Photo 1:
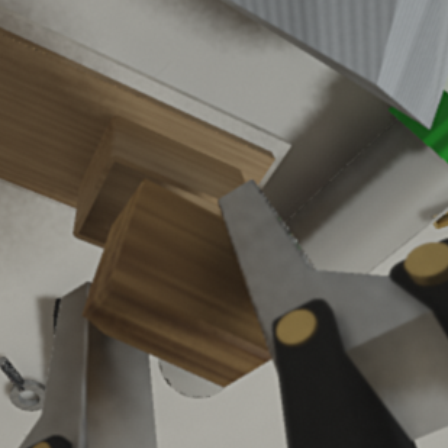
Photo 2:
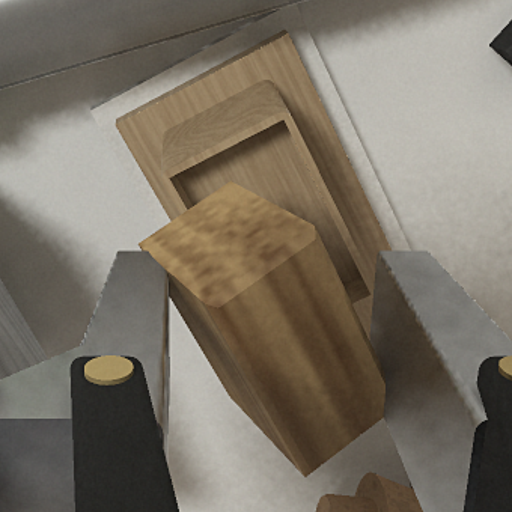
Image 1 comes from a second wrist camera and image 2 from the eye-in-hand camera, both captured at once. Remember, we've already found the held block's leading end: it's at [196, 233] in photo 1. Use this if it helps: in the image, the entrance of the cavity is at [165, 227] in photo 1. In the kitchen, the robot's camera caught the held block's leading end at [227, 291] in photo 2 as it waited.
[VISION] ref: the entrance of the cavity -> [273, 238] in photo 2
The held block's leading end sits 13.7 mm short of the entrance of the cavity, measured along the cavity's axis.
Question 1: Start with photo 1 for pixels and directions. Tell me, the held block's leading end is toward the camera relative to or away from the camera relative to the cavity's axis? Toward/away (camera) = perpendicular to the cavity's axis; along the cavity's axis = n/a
toward
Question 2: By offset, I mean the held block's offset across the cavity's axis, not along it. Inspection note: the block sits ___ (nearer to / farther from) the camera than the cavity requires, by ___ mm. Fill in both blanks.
Nearer to, 6.2 mm
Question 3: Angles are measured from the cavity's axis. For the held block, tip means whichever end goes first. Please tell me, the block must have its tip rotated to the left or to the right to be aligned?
To the left.
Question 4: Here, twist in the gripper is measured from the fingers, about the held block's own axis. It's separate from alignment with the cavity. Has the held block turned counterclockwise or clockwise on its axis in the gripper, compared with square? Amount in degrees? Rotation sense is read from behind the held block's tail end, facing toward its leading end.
29° counterclockwise
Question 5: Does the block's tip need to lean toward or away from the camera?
It needs to lean away from the camera.
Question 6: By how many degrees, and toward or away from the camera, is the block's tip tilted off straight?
14 degrees, toward the camera.
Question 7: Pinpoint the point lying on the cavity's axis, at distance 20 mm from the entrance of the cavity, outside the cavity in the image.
[171, 281]
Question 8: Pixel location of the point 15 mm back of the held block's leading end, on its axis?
[183, 294]
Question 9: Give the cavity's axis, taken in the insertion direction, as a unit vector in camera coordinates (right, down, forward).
[0.02, -0.54, 0.84]
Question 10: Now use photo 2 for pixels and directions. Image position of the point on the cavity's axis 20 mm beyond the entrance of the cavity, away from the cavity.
[290, 293]
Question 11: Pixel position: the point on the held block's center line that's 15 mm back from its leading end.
[274, 329]
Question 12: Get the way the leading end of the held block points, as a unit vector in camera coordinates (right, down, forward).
[-0.38, -0.28, 0.88]
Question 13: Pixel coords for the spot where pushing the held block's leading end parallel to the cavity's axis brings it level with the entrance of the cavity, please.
[221, 253]
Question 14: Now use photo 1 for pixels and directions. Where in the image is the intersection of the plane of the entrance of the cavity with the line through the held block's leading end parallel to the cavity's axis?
[190, 199]
